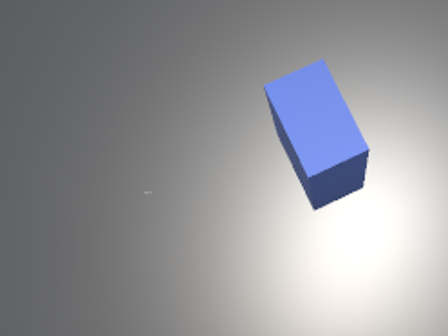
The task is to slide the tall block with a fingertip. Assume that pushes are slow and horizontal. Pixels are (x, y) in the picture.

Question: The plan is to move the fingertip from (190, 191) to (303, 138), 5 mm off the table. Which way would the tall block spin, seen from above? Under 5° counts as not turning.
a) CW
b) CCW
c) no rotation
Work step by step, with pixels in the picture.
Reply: In the picture, it goes mostly right.
The center of mass is at (318, 141). Projected to the push's height, it's at (319, 158).
The push's line passes above the center of mass.
Pushing right, above the center of mass, turns it clockwise.
Answer: a
